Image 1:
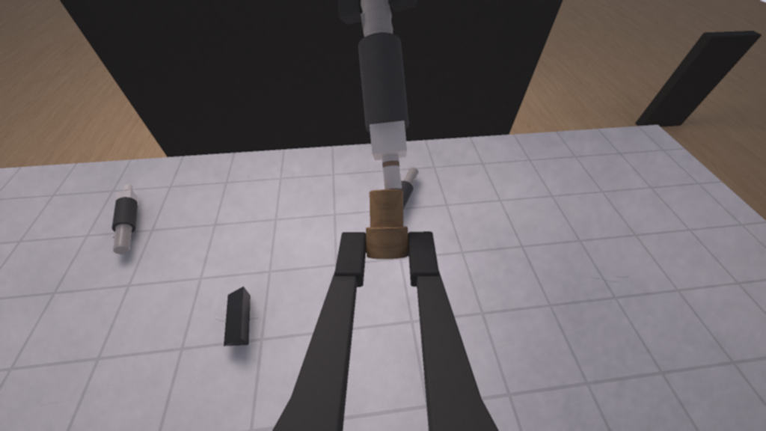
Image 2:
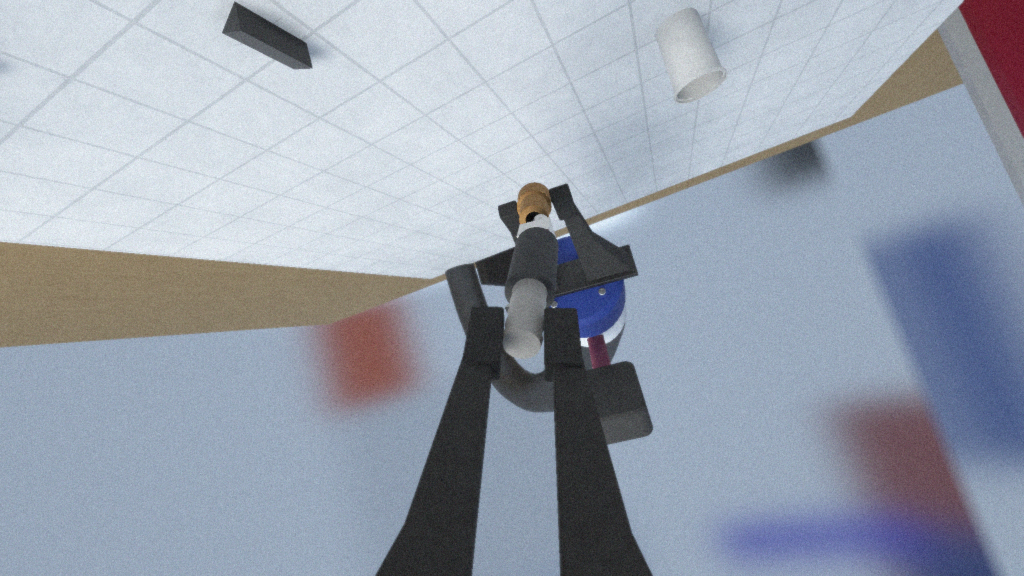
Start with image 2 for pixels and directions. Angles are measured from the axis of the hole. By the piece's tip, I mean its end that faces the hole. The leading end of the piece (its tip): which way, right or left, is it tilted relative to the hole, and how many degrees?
Right, 4°
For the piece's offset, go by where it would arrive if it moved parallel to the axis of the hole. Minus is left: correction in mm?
-2.9 mm
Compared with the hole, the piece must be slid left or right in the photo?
Left
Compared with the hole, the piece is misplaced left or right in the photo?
Right
